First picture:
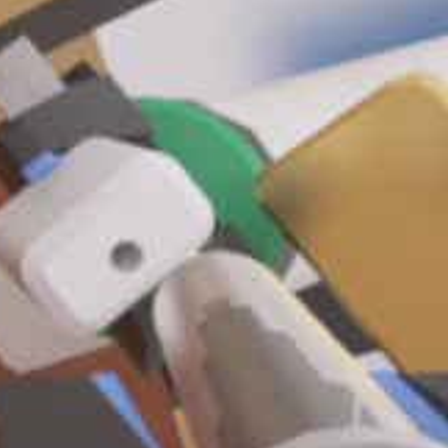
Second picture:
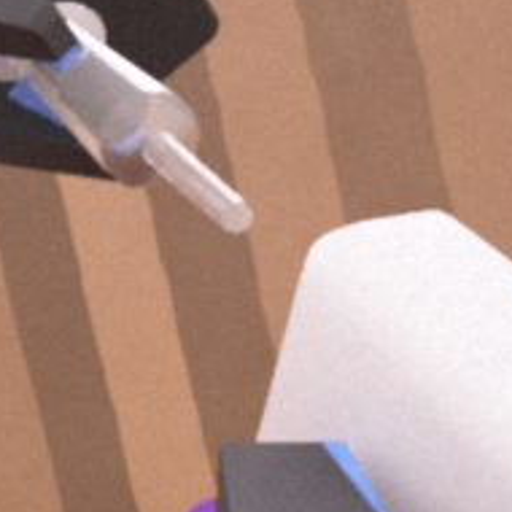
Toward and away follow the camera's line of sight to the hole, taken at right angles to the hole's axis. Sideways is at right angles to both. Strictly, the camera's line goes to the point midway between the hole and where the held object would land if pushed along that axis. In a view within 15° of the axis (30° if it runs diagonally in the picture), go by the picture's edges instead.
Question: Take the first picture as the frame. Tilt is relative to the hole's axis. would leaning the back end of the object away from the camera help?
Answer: yes

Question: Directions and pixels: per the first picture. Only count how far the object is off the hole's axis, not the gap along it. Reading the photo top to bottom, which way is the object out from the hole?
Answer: Toward the top

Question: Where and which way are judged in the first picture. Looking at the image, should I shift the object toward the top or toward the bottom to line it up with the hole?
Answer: Shift it toward the bottom of the image.

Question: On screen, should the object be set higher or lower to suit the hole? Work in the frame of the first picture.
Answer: lower

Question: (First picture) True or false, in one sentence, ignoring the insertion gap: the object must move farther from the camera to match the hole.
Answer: False, it must not move farther from the camera.

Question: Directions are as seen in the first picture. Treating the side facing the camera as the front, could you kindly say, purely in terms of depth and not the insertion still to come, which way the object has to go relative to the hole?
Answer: Toward the front
